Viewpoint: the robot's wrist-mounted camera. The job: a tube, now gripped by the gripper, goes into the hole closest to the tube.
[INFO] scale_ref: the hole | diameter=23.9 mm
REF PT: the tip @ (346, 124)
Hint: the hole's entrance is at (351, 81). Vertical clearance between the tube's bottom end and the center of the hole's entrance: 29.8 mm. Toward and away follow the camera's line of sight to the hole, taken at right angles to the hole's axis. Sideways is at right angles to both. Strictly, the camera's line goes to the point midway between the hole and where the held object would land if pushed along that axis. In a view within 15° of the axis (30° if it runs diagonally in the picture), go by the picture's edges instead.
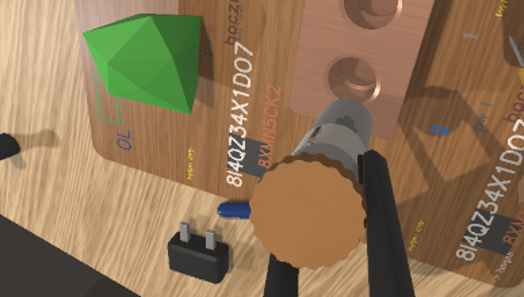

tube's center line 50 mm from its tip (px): (329, 162)
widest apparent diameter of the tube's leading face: 48 px
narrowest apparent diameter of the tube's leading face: 46 px
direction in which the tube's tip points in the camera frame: [0.14, -0.26, 0.96]
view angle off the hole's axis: 26°
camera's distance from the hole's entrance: 21.7 cm
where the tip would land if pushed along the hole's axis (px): (360, 95)
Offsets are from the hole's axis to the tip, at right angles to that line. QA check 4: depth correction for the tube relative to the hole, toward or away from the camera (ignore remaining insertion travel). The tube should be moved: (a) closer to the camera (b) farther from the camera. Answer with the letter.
a
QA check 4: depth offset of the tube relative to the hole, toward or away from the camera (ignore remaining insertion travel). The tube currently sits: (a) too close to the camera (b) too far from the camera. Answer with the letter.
b
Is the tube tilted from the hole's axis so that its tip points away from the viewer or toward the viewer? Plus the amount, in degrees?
away, 16°
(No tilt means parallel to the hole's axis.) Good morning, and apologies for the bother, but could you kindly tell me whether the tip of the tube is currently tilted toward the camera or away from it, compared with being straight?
Away
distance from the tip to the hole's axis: 8.0 mm
